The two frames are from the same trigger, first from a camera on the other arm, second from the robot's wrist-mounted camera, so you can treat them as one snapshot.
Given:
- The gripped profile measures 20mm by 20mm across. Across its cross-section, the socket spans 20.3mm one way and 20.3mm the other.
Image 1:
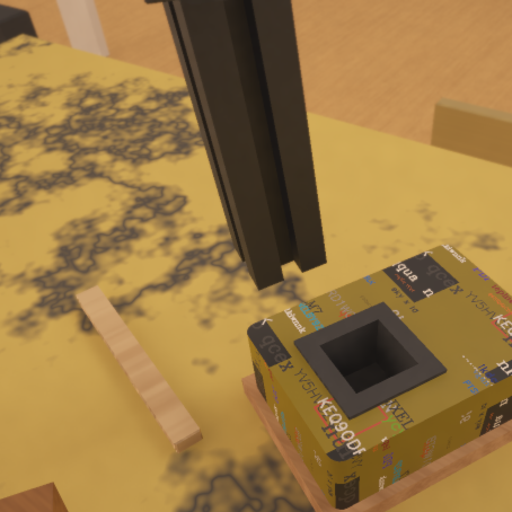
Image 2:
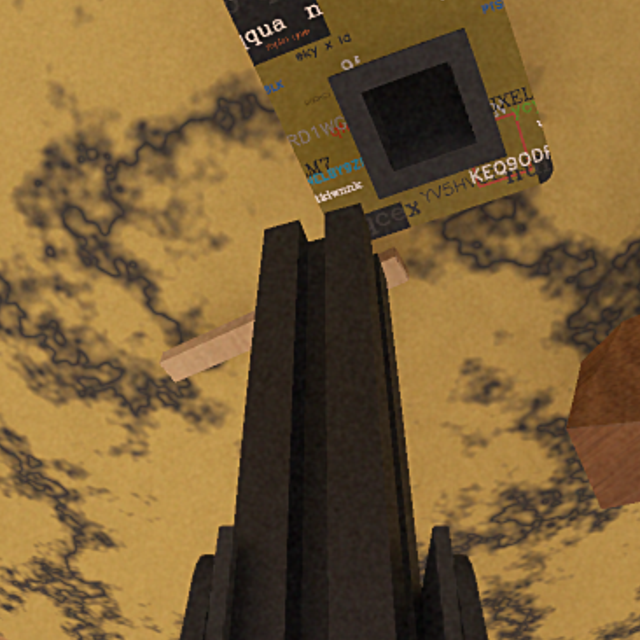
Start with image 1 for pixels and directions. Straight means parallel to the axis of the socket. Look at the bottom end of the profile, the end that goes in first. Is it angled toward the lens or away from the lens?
away
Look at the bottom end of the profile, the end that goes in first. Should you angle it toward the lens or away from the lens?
toward
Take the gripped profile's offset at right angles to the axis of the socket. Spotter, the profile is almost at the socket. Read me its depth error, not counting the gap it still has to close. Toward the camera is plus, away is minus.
-18 mm
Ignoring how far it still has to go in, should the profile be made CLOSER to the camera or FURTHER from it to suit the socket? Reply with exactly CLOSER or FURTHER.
CLOSER
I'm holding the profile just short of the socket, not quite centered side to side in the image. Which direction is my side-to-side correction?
Rightward.
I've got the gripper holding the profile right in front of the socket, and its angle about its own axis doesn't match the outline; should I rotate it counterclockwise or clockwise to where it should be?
Rotate it 5.0° counterclockwise.
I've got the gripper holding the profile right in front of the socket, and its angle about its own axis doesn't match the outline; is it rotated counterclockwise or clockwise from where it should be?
It's rotated 5.0° clockwise from where it should be.
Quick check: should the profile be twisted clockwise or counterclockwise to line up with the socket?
counterclockwise
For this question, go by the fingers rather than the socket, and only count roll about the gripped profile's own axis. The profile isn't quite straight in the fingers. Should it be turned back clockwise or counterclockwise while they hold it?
It should be turned back clockwise, 17.3 degrees.
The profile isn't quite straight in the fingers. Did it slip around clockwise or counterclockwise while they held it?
It slipped around counterclockwise, 17.3 degrees.
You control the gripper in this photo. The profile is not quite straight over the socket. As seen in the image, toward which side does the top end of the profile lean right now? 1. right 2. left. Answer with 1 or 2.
2
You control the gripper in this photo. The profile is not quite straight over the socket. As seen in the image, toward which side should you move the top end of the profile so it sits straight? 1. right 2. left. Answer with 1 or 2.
1
